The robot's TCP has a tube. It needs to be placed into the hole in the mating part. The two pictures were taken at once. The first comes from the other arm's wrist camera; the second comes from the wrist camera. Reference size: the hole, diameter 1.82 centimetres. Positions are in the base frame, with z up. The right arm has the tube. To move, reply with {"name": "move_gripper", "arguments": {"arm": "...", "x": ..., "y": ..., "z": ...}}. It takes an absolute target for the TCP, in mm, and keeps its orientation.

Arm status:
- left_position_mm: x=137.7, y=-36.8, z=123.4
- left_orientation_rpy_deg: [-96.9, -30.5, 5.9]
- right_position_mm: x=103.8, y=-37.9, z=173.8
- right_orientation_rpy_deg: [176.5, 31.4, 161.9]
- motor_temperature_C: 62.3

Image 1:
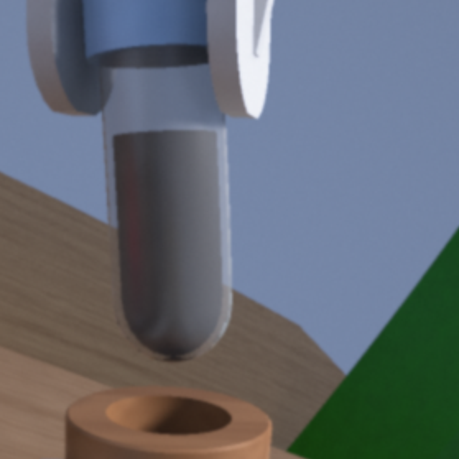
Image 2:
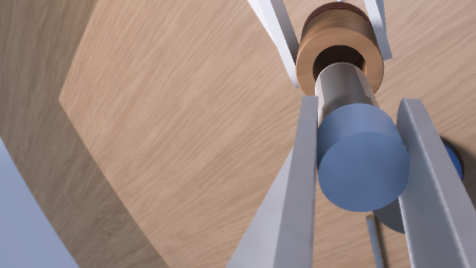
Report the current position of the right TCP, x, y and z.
x=103.8, y=-37.9, z=173.8
